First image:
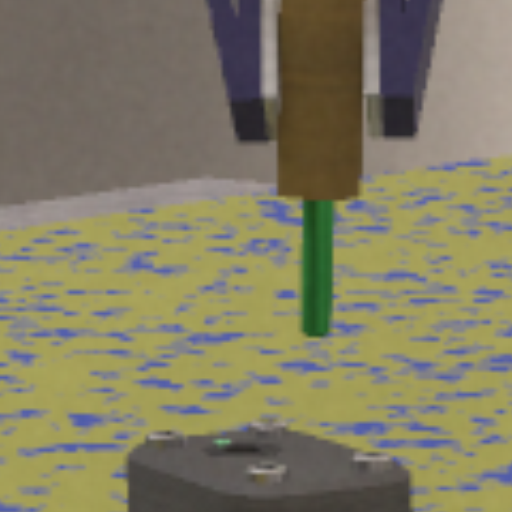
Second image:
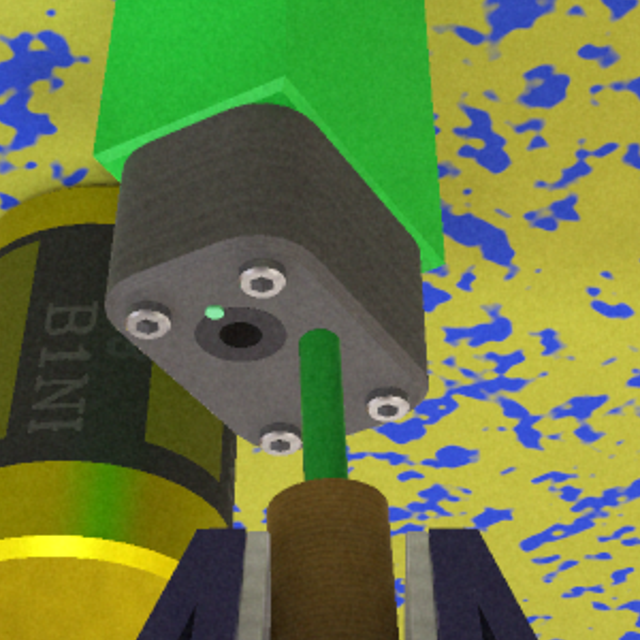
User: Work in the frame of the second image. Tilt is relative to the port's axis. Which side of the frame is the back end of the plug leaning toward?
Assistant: Right

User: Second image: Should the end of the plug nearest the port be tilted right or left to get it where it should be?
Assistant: right

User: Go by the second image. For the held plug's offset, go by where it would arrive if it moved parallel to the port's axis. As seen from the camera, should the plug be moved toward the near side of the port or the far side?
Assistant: far

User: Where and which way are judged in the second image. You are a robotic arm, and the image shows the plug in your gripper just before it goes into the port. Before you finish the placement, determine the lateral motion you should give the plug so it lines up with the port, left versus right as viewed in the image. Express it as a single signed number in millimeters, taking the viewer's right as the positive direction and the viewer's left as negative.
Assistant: -8 mm
